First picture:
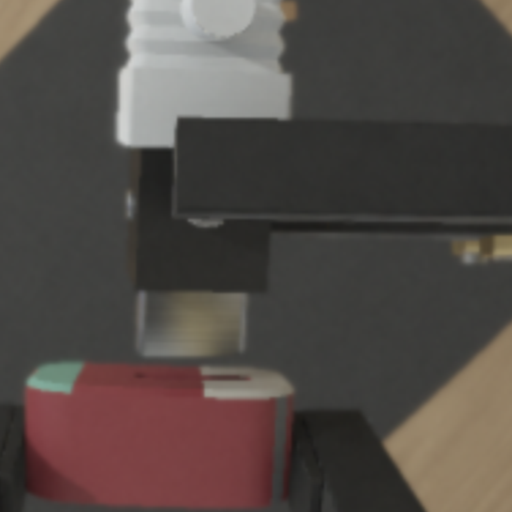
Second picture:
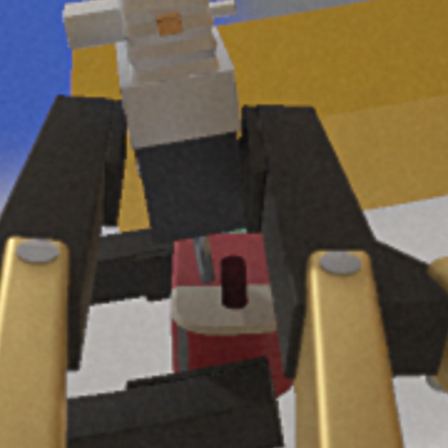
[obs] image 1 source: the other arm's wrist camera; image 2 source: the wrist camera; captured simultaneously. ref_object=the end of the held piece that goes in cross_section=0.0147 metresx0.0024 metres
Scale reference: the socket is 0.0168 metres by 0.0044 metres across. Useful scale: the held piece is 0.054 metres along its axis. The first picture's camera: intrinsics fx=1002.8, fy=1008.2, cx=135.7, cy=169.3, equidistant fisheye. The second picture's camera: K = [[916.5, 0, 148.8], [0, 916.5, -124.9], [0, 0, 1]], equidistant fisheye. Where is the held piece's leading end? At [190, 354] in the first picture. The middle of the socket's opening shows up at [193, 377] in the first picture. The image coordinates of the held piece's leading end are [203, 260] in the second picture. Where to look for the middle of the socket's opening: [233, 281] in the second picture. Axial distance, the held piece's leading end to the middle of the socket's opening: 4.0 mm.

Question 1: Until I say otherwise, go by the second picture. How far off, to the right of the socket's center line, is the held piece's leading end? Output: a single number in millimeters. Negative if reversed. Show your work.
Tip at [203, 260], socket at [233, 281]
Gap along the axis ≈ 4.0 mm
Pushed straight in, it lands at [203, 279]
Its miss has a component of 30.0 px to the left
Scale that way ≈ 5.92 px/mm
Offset = 30.0 / 5.92 = 5.1 mm
Answer: -5.1

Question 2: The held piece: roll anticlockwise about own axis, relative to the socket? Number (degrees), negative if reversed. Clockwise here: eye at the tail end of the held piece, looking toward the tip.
+7

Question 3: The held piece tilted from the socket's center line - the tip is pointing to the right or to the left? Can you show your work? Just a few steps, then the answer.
Tip at [203, 260]
30 mm back along its center line: [178, 102]
If it were straight, that would be at [200, 99]
The difference has a component of 21.7 px to the left
At about 6.43 px/mm, that's 21.7 / 6.43 = 3.4 mm
Its tail end leans asin(3.4 / 30) = 7° that way, so its tip points to the right
Answer: right

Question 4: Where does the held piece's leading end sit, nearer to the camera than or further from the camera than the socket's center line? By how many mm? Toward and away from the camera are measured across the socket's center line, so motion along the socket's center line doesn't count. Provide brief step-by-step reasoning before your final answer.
The second picture: tip at [203, 260], socket at [233, 281]
The first picture: tip at [190, 354], socket at [193, 377]
Let g be the gap along the axis, d the offset away from the second picture's camera, and s the offset to the right in the second picture
s ≈ -5.1 mm
In the second picture it looks 3.6 mm out along the axis: 0.83 g + 0.56 d + 0.01 s = 3.6
In the first picture it looks -0.5 mm across the axis (right is positive): -1.0 d - 0.02 s = -0.5
Solving: g = 4.0 mm, d = 0.6 mm
Answer: further, 0.6 mm

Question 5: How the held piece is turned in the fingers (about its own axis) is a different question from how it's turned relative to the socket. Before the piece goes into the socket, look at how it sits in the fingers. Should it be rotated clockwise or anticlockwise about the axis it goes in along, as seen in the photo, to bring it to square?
It should be rotated clockwise.

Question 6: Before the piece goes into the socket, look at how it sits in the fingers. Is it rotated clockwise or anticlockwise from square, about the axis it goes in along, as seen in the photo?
It's rotated anticlockwise from square.
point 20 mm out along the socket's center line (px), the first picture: [197, 235]
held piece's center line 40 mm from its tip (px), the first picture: [202, 55]
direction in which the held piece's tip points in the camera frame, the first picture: [-0.04, 1.00, 0.07]
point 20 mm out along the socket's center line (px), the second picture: [233, 179]
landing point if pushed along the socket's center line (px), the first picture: [189, 383]

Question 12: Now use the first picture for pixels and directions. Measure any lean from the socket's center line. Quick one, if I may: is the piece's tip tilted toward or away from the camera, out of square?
Away

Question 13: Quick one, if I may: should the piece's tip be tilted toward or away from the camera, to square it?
Toward

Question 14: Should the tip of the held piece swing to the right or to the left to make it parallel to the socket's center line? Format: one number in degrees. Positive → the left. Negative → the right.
-1

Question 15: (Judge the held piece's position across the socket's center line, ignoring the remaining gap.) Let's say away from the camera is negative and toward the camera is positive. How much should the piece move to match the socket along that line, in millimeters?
-5.1 mm

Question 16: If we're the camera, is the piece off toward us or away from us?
toward us
